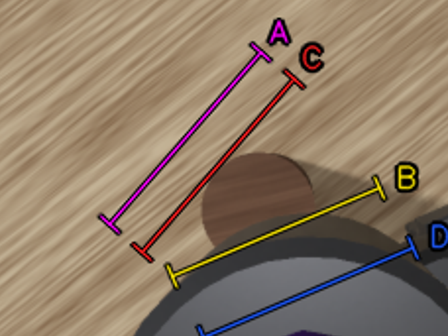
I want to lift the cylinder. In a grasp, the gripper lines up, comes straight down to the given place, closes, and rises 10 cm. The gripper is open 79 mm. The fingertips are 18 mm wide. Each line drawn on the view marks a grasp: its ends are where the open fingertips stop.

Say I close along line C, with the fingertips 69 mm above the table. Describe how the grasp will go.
It slips out as the fingers close.
